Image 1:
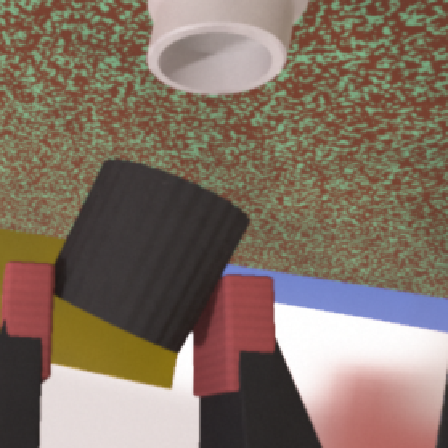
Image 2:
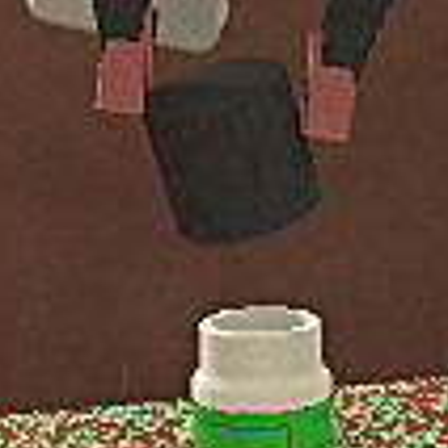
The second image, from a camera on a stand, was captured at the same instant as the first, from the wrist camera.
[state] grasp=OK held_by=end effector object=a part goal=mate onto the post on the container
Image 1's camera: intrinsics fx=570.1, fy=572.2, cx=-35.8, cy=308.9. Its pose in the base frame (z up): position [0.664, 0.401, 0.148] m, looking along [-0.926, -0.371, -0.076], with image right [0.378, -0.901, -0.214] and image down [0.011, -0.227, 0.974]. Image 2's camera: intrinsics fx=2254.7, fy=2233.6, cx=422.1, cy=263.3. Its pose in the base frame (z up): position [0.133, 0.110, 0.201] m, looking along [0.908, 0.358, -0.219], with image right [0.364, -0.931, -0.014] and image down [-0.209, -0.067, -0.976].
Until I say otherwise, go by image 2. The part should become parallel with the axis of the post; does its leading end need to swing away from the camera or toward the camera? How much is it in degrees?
Toward, 12°
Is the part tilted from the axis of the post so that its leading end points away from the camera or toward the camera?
Away
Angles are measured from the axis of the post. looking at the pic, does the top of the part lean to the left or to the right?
left
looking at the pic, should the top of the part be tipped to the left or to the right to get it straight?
right
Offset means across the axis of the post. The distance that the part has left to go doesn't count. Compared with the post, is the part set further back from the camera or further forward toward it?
Further forward
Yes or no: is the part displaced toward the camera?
Yes
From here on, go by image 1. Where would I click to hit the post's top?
(213, 63)
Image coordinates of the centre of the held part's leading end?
(174, 192)
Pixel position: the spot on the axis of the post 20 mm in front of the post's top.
(195, 156)
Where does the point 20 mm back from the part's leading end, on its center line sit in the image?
(130, 277)
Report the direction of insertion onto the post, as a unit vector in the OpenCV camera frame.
[0.21, -0.97, 0.08]
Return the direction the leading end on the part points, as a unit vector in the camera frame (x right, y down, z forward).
[0.42, -0.90, -0.14]
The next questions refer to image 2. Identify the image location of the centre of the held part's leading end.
(249, 211)
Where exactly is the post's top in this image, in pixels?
(260, 321)
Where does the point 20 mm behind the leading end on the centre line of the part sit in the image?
(225, 129)
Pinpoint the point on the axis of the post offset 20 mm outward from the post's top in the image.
(257, 234)
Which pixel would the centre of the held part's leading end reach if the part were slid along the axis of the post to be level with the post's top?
(253, 327)
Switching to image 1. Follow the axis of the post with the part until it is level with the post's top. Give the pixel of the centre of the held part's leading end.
(196, 74)
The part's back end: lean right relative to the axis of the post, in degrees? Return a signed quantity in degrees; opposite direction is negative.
-16
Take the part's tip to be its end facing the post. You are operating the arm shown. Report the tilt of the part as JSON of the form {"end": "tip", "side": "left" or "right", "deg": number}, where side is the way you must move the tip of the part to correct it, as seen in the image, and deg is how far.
{"end": "tip", "side": "left", "deg": 16}
